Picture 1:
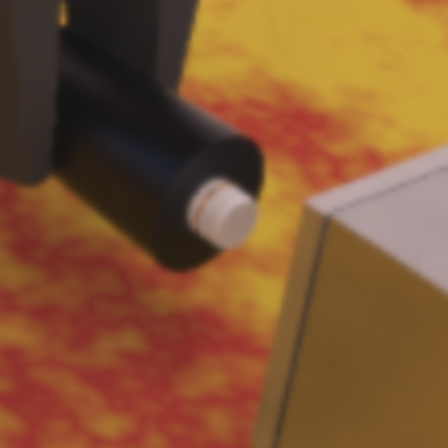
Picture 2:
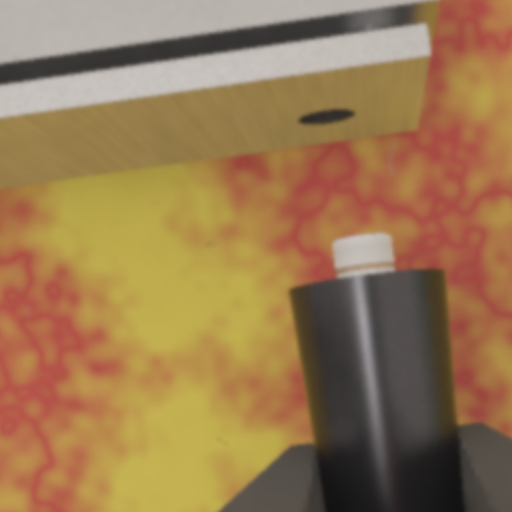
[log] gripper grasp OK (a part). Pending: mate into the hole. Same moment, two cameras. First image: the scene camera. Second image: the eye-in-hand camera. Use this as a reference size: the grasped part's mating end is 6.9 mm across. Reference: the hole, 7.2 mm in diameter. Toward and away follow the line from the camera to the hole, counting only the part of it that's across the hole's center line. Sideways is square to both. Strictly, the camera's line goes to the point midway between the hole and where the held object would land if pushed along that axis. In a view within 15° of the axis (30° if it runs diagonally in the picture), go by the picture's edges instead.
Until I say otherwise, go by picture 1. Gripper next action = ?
Move the part 2.1 mm toward the bottom of the picture and 4.5 mm away from the viewer. Then push it straight in.
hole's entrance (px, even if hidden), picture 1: (340, 317)
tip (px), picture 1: (238, 225)
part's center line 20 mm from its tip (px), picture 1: (125, 145)
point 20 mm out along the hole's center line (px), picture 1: (220, 234)
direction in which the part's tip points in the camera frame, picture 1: [0.64, 0.44, -0.63]
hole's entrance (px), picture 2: (326, 117)
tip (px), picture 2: (361, 239)
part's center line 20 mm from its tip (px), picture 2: (382, 406)
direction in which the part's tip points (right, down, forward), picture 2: [-0.12, -0.99, -0.01]
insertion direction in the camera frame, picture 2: [-0.13, -0.99, -0.02]
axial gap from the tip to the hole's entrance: 15.9 mm
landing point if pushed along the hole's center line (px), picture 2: (343, 105)
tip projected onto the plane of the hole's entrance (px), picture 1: (334, 291)
